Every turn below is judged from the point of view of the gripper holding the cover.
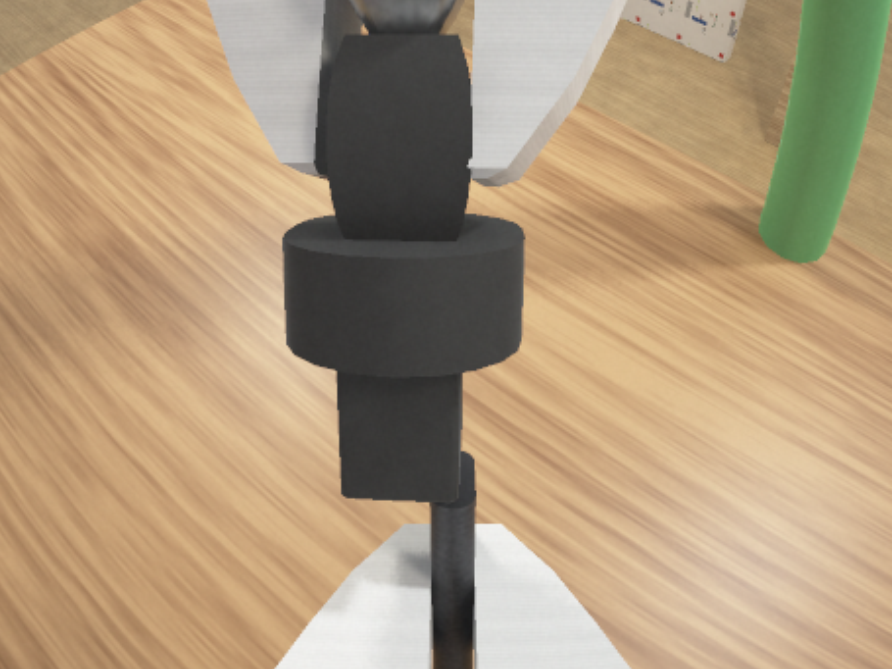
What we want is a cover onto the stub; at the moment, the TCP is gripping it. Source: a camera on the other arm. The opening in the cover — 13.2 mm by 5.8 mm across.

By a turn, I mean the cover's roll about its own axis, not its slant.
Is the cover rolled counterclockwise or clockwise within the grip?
counterclockwise
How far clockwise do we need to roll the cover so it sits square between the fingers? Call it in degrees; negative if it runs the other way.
9.0
